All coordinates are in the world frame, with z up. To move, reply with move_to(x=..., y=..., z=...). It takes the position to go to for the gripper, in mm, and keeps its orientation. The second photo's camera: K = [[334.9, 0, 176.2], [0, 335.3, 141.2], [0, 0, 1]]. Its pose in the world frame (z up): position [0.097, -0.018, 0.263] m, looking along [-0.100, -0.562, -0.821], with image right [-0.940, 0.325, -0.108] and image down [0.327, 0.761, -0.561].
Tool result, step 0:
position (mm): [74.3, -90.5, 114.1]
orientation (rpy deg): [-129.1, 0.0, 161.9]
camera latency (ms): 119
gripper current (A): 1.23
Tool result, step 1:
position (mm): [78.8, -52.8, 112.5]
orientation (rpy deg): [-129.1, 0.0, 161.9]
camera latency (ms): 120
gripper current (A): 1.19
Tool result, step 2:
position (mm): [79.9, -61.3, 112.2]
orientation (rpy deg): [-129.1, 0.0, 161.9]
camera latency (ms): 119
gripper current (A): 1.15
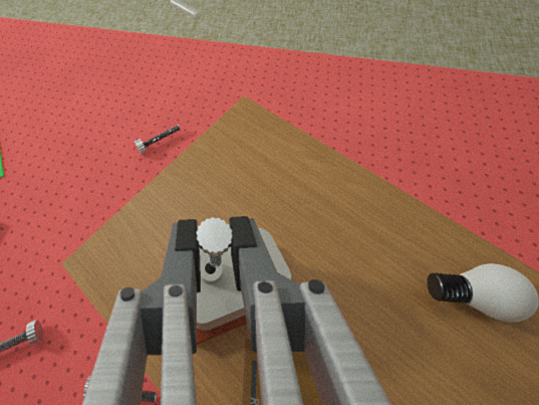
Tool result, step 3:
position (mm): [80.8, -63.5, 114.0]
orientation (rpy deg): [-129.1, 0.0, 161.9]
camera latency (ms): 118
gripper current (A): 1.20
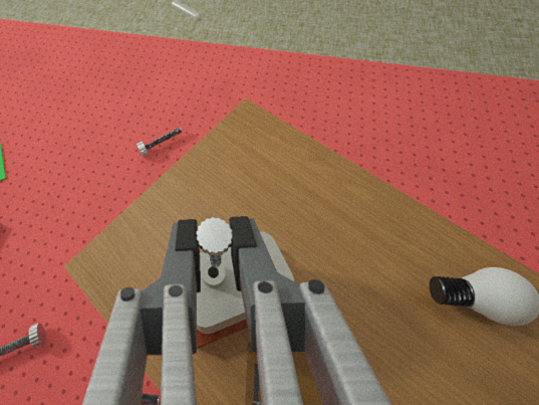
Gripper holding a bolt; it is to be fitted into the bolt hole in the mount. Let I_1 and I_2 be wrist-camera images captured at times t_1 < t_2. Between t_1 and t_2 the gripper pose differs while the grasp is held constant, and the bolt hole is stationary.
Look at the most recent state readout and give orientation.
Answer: [-129.1, 0.0, 161.9]

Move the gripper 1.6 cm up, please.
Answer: move_to(x=80.8, y=-63.5, z=130.0)

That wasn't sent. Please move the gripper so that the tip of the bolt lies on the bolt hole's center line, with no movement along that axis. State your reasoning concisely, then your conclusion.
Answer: Now at [80.8, -63.5, 114.0]
Move by [1.5, -0.4, 0.0]
x: 80.8 + 1.5 = 82.3
y: -63.5 - 0.4 = -63.9
z: 114.0 + 0.0 = 114.0
Answer: move_to(x=82.3, y=-63.9, z=114.0)
